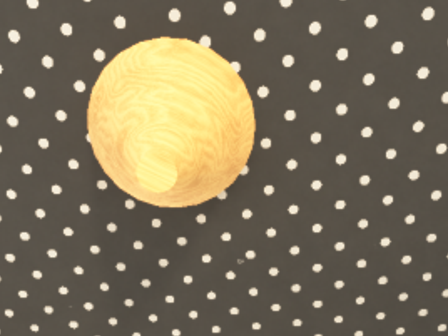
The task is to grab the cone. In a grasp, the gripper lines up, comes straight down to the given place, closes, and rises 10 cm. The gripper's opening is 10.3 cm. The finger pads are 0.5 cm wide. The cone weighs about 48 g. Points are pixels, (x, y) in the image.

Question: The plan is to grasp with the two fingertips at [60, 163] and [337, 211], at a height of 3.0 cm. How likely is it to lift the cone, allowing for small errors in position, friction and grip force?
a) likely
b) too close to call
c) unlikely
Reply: c
